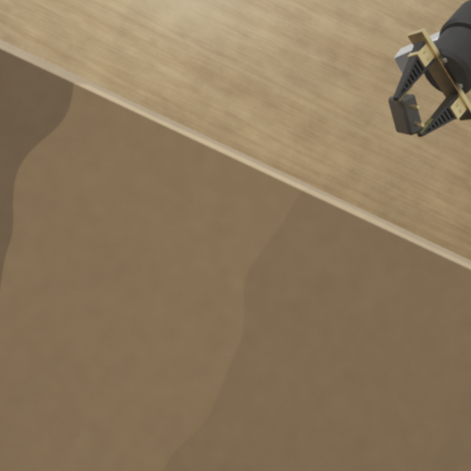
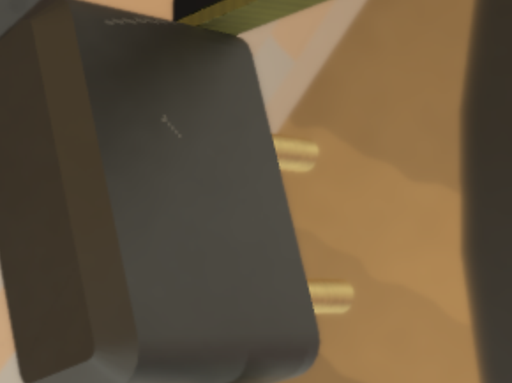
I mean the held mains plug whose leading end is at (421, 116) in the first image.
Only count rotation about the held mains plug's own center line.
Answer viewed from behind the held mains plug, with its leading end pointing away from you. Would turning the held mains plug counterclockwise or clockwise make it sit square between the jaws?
Clockwise
